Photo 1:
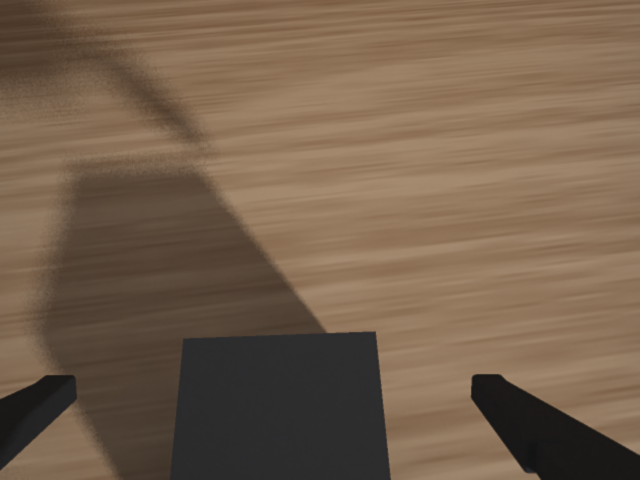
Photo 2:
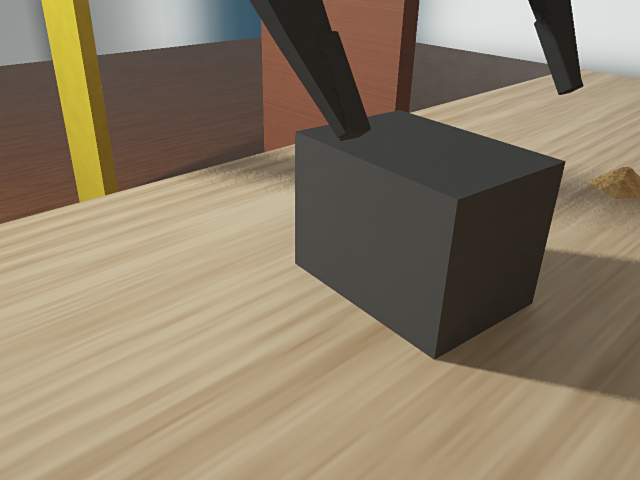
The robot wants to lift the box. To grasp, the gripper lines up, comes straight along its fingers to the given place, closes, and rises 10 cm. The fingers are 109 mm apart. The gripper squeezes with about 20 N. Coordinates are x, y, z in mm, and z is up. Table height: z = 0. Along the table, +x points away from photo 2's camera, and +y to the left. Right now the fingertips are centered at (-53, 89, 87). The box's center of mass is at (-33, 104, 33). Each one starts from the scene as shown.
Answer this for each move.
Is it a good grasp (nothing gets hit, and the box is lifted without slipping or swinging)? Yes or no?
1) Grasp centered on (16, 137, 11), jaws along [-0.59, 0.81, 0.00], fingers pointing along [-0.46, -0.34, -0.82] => No
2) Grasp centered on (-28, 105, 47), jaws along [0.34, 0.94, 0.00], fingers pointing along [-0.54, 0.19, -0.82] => No
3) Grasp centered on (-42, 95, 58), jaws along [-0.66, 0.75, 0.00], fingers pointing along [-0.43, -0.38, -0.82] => Yes
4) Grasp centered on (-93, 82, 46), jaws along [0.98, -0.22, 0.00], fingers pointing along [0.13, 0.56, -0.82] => No
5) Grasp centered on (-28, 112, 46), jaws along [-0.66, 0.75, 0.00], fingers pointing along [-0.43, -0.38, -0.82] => Yes
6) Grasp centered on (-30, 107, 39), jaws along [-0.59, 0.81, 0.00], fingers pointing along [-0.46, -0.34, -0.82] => Yes
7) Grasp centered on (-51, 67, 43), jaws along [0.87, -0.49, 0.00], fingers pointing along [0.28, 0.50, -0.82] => No
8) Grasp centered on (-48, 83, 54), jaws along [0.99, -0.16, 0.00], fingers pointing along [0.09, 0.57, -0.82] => No
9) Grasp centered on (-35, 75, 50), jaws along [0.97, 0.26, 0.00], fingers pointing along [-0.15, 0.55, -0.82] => No
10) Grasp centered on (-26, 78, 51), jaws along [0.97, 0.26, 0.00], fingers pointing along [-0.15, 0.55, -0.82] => No
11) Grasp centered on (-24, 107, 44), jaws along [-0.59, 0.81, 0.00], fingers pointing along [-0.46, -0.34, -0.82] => Yes
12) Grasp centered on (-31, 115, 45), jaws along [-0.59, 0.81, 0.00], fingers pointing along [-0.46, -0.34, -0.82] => Yes
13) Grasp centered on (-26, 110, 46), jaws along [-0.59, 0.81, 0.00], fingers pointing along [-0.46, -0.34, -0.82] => Yes
